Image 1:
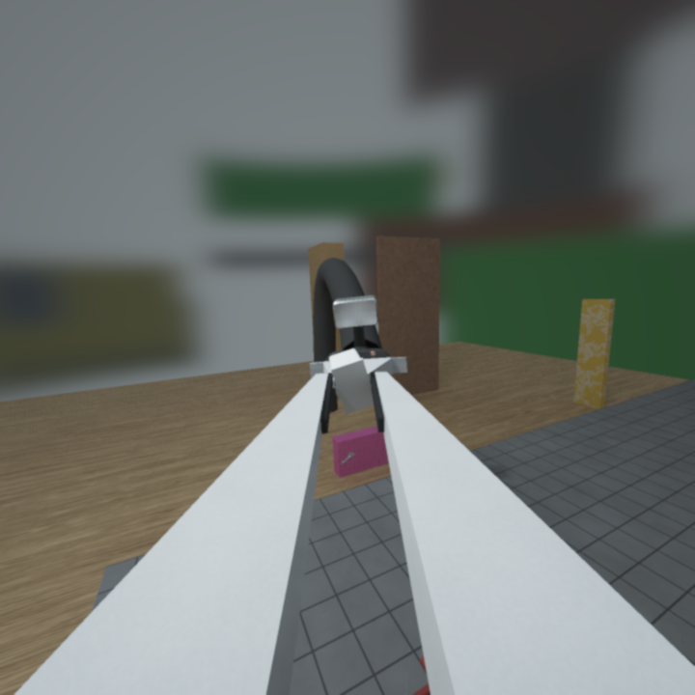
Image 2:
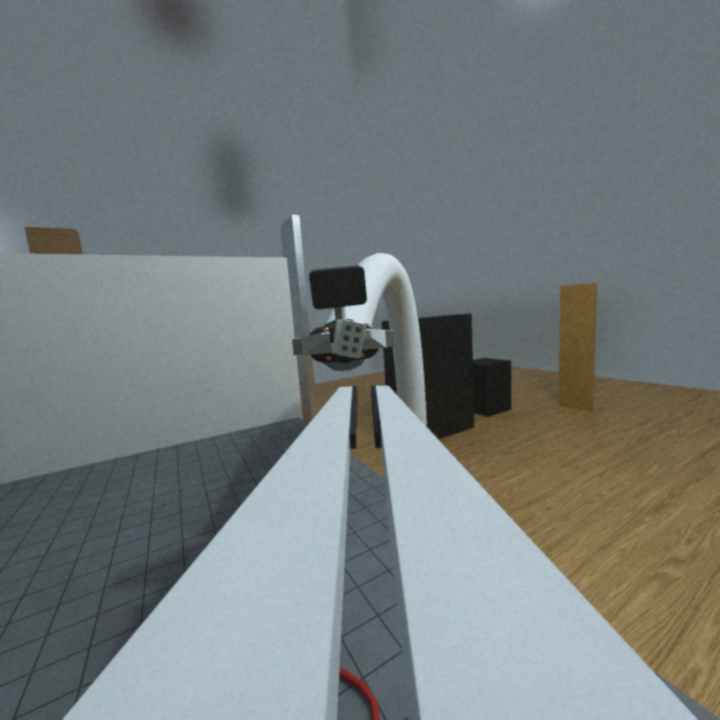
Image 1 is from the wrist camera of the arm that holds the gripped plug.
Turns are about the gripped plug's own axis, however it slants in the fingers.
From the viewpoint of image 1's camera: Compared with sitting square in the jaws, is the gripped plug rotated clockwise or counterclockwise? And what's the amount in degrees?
16 degrees counterclockwise
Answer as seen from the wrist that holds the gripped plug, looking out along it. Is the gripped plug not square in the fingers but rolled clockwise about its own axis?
no
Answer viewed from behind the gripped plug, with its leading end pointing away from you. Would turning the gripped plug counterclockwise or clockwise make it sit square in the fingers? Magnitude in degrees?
16 degrees clockwise
